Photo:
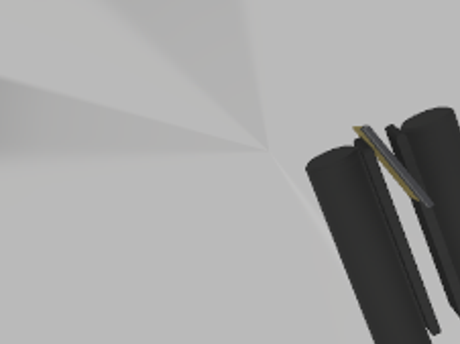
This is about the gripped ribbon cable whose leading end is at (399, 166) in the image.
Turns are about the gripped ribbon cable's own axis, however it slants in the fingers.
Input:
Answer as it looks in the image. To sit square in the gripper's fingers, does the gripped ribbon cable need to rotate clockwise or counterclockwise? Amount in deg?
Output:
clockwise, 18°
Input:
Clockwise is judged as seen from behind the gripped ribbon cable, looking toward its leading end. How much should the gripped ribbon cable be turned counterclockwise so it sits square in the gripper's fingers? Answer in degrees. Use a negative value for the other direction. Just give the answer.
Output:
+18
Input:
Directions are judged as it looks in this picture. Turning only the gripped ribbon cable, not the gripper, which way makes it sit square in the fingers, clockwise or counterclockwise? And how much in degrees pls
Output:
clockwise, 18°
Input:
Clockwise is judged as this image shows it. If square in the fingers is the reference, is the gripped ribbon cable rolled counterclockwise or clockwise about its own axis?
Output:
counterclockwise
